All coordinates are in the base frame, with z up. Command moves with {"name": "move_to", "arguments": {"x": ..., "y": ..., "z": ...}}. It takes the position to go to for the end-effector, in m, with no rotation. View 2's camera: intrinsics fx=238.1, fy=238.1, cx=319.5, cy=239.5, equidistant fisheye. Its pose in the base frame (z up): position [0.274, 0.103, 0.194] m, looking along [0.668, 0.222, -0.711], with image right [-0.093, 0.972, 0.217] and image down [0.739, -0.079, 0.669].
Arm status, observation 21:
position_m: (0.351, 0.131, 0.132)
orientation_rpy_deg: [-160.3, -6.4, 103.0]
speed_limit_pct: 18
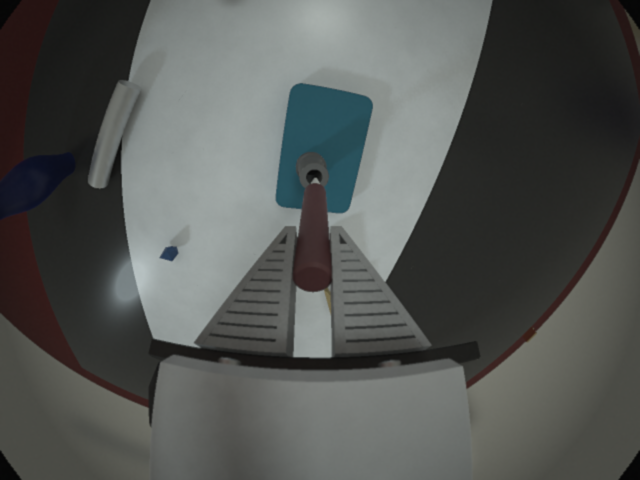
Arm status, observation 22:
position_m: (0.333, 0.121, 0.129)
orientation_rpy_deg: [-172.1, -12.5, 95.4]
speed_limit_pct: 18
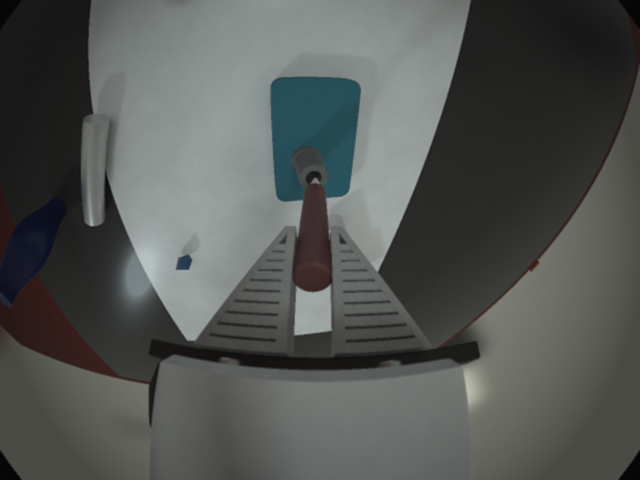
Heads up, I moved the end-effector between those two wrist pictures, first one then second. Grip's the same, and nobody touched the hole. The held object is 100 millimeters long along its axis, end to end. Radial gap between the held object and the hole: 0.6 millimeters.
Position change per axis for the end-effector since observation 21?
(-0.018, -0.010, -0.003)

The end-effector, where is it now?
(0.333, 0.121, 0.129)
